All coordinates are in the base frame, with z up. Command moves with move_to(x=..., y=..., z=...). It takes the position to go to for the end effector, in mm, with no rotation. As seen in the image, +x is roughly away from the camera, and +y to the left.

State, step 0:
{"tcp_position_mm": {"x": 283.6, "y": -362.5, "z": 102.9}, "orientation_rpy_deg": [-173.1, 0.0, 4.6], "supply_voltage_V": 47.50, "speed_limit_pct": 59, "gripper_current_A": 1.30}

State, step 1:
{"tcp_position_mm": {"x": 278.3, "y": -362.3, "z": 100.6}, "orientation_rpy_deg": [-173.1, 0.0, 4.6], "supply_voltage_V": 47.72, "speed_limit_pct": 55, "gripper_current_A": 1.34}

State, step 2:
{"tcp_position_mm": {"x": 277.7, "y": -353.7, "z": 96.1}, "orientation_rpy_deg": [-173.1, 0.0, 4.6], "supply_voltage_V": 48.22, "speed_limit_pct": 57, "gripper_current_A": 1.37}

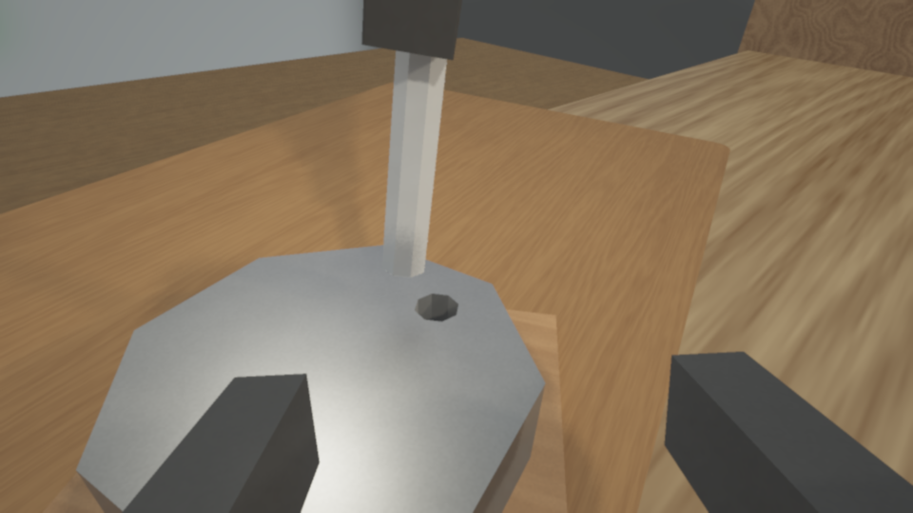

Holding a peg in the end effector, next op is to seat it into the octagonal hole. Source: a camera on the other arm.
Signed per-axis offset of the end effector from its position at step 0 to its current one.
{"x": -5.9, "y": 8.8, "z": -6.8}
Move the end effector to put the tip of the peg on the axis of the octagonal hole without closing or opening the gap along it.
move_to(x=278.8, y=-362.2, z=96.1)
